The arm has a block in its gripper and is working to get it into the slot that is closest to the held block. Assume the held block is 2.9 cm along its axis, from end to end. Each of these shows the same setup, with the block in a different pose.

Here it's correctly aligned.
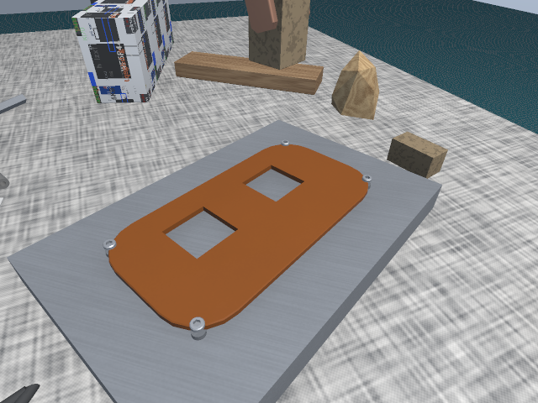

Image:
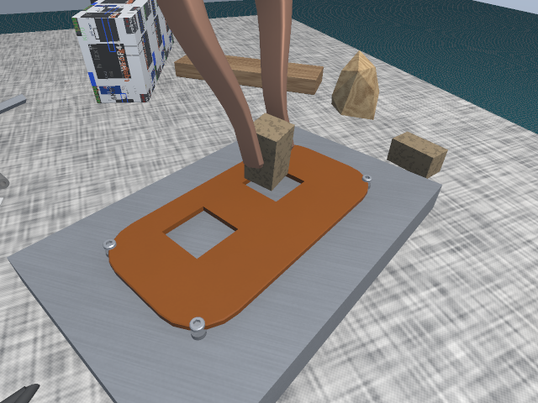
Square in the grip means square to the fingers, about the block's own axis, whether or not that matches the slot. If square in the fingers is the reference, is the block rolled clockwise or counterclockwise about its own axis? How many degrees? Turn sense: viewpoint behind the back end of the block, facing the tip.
counterclockwise, 11°
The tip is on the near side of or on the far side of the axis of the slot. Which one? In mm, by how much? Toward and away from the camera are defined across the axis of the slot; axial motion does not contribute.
far side, 0.9 mm

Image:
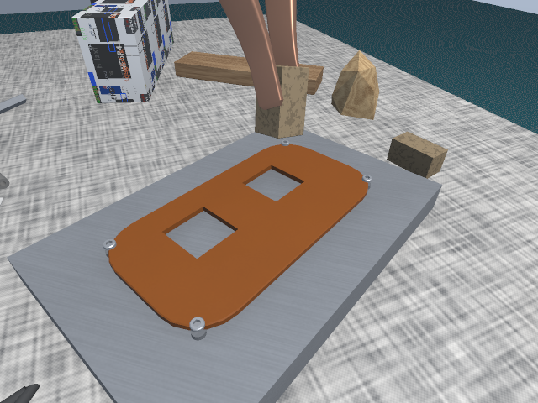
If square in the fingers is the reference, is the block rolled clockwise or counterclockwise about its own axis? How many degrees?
clockwise, 18°
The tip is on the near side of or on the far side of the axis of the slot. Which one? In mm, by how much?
far side, 2.4 mm

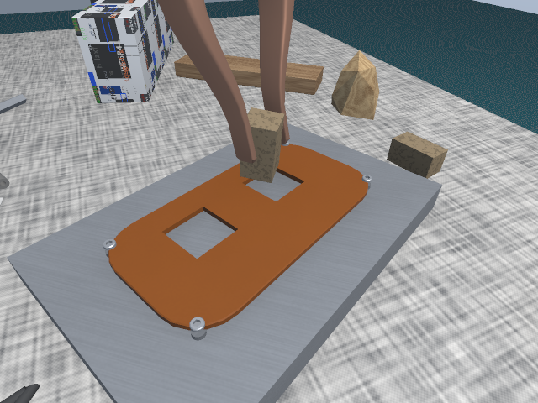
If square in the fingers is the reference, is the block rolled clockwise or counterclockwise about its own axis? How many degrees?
counterclockwise, 27°
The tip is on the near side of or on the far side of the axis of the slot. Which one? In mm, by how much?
far side, 3.3 mm

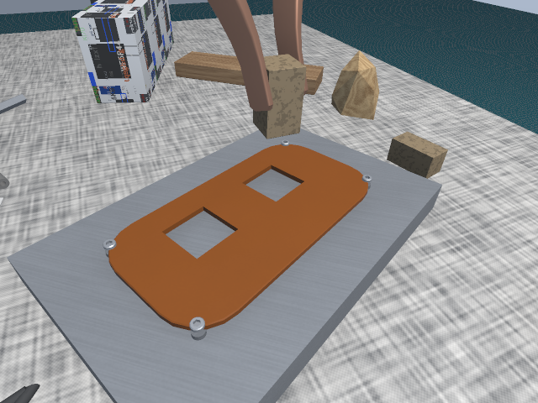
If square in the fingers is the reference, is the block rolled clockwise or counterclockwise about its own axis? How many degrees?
clockwise, 25°
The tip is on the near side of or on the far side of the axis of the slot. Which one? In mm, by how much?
far side, 0.3 mm

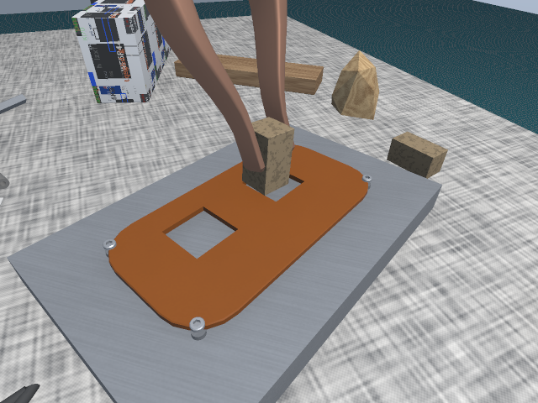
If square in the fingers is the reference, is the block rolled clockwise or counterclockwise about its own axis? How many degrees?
clockwise, 5°
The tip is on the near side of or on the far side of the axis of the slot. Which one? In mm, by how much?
near side, 5.0 mm
